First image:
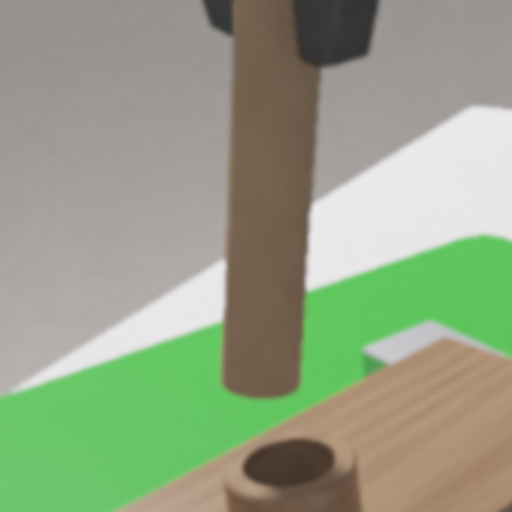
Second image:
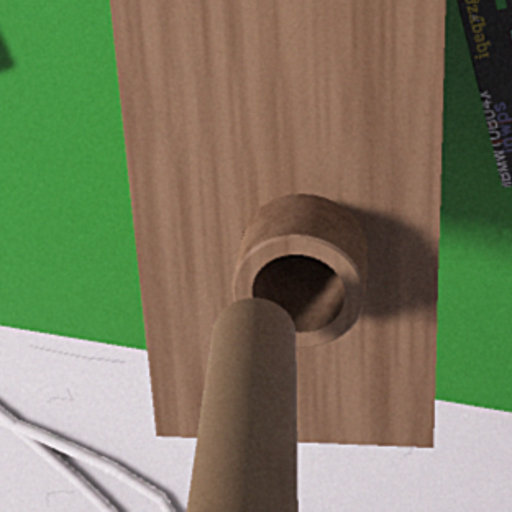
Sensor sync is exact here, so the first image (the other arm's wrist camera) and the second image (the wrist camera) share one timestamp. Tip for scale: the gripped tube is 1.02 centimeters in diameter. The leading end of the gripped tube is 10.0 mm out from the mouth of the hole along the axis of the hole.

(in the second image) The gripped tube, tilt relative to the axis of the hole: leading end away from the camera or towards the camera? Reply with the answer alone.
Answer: away
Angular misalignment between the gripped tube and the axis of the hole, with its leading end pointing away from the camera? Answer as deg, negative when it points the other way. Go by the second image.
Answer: 9
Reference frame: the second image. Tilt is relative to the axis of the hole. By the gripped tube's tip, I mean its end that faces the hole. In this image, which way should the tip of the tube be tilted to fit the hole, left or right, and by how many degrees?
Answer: Right, 4 degrees
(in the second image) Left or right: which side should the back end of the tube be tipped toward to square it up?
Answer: Left
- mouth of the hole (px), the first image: (289, 462)
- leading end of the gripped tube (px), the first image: (260, 382)
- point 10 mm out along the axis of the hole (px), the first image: (279, 394)
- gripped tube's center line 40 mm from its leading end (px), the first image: (276, 71)
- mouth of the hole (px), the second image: (298, 294)
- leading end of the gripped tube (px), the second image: (254, 336)
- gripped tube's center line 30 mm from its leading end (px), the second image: (243, 495)
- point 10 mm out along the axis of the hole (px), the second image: (291, 342)
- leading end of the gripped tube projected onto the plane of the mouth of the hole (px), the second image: (263, 288)
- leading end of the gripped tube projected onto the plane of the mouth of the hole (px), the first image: (270, 448)
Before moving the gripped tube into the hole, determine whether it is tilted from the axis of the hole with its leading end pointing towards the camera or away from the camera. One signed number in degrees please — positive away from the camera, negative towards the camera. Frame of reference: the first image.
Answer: -1
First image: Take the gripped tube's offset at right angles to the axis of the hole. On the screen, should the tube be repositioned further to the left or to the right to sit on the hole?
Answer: It should be repositioned further to the right.
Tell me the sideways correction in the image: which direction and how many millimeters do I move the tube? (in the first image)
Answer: Right, 2 mm
